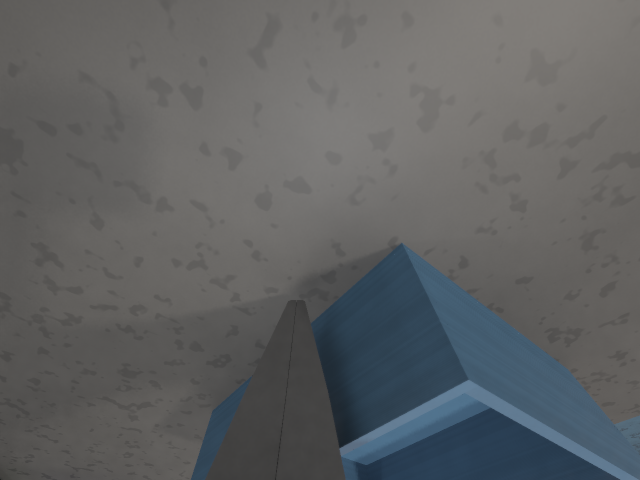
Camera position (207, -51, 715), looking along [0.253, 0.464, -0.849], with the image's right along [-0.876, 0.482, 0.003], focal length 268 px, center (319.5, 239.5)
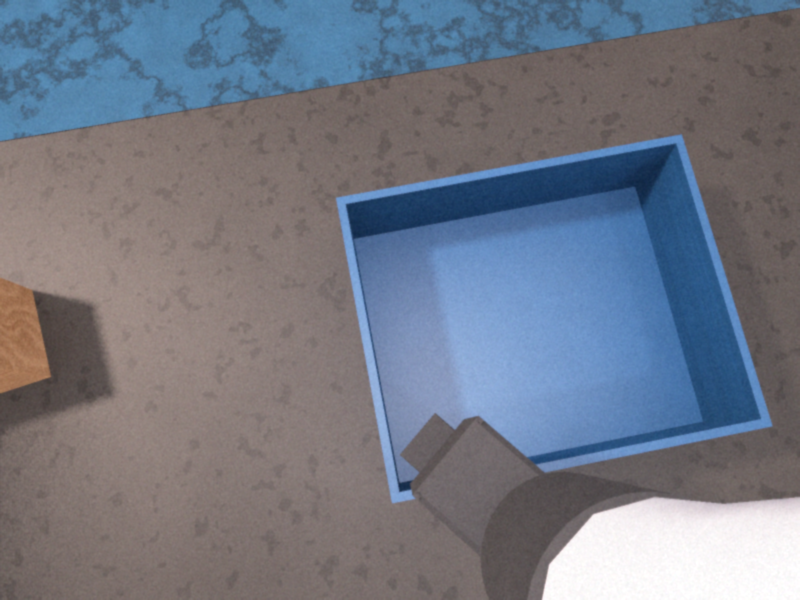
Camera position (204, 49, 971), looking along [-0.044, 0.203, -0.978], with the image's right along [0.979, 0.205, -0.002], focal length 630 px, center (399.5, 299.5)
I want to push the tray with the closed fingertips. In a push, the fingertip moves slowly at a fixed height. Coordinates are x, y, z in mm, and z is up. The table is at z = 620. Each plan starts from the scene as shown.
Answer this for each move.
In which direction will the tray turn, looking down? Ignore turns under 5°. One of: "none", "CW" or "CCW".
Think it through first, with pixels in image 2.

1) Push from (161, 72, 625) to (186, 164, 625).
Center of mass: (529, 321)
Path: (332, 377) to (412, 227)
Looking along the push, its line passes 81 mm left of the center of mass.
Pushing on the left turns it clockwise.
Answer: CW

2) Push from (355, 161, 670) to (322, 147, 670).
Center of mass: (529, 321)
Path: (749, 271) to (678, 284)
The line of the push goes through the center of mass.
That leaves almost no lever to turn it.
Answer: none

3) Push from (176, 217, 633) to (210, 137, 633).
Center of mass: (529, 321)
Path: (414, 134) to (445, 277)
Looking along the push, its line passes 38 mm right of the center of mass.
Pushing on the right turns it counterclockwise.
Answer: CCW
